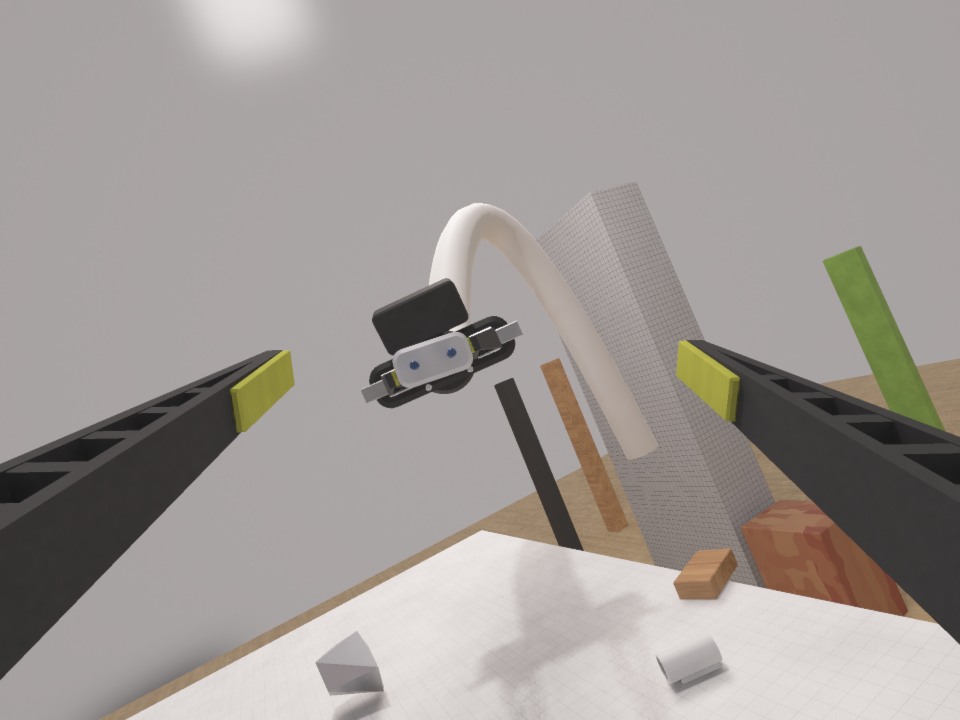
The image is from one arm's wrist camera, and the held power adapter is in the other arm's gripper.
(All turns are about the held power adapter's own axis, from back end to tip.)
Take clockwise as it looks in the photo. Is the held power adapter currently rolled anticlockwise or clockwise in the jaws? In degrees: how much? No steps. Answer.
clockwise, 5°
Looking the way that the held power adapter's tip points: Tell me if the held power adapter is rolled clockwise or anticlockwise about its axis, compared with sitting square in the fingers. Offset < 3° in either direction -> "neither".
anticlockwise
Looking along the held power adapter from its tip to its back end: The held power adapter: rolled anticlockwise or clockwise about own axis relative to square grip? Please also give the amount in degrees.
clockwise, 5°
